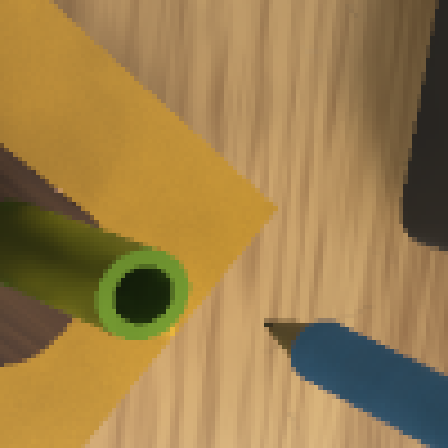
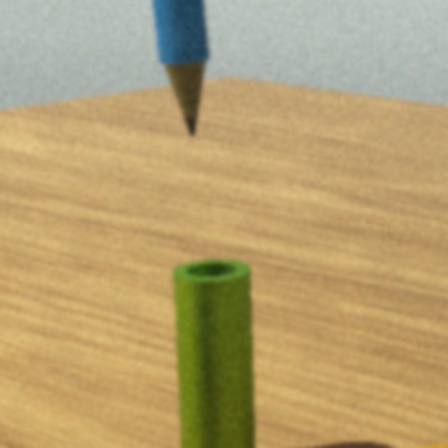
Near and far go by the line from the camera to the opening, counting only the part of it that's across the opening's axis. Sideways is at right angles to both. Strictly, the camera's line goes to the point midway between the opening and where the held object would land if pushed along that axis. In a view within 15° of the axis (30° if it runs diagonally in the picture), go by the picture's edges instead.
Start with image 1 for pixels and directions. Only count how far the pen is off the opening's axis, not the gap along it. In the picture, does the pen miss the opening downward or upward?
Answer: It misses upward in the picture.
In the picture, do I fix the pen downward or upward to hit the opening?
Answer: Fix it downward in the picture.
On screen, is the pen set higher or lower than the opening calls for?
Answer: higher
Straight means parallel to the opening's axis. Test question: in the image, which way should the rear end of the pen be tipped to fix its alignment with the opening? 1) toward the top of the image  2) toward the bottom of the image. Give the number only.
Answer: 1
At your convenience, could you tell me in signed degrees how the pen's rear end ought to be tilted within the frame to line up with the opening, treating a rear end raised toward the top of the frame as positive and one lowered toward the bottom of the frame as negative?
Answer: +4°
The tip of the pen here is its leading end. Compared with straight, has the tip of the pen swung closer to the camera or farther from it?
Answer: closer
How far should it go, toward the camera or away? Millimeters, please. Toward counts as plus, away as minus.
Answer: +4.2 mm
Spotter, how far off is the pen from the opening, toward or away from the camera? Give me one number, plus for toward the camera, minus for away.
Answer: -4.2 mm
